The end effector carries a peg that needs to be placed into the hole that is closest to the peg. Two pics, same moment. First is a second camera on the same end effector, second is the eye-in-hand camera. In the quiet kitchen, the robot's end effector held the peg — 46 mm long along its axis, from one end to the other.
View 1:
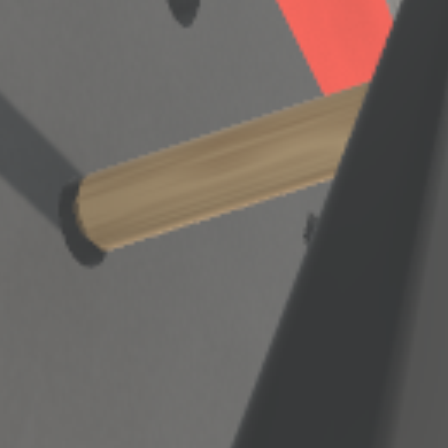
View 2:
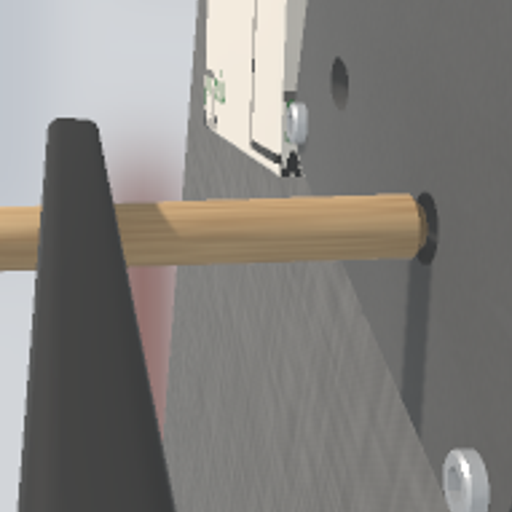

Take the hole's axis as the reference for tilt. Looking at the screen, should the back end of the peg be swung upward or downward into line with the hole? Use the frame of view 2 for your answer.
upward
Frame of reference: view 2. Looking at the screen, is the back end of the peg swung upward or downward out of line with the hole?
downward
